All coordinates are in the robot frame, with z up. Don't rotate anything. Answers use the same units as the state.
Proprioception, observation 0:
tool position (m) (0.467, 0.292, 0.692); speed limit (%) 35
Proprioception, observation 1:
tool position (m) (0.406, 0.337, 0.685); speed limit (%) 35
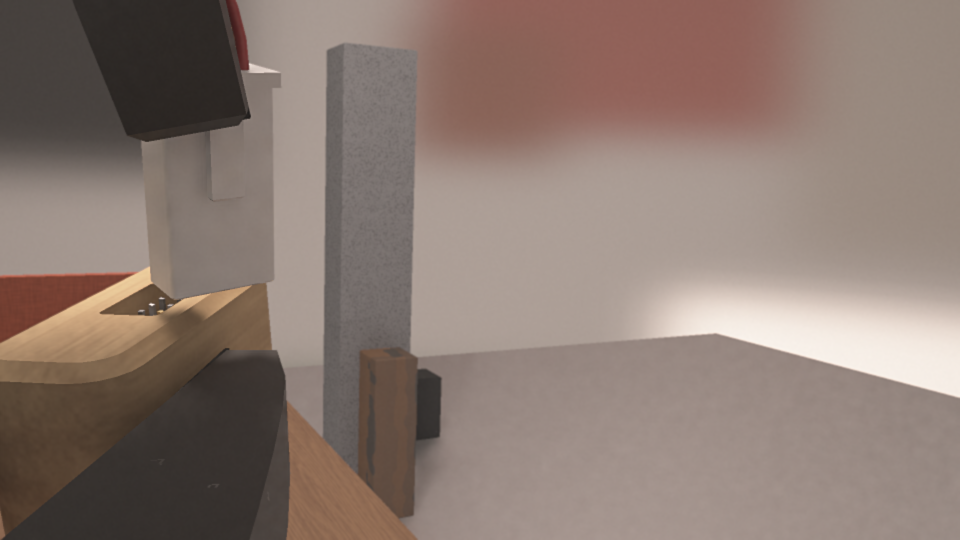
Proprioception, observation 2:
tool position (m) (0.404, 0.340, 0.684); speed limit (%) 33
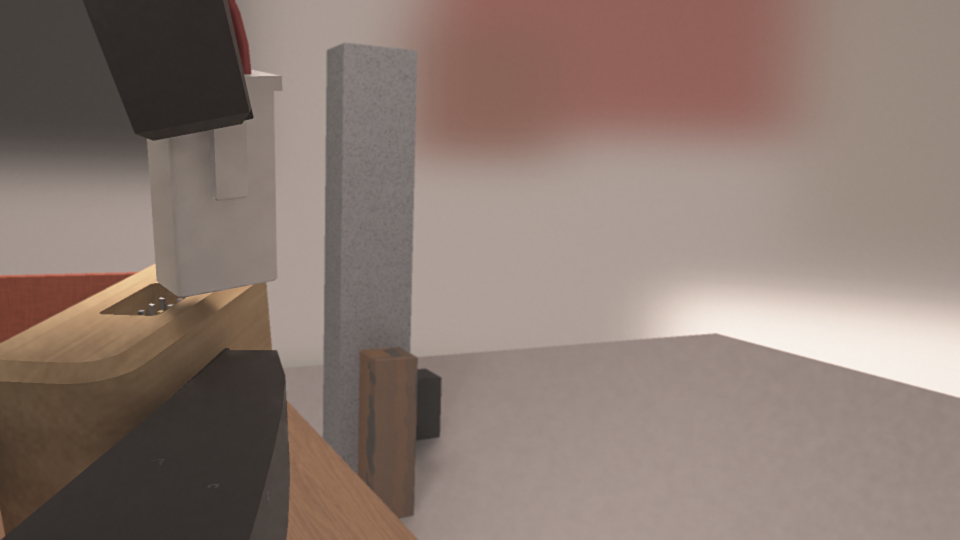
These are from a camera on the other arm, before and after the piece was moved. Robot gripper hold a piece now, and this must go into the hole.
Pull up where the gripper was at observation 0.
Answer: (0.467, 0.292, 0.692)
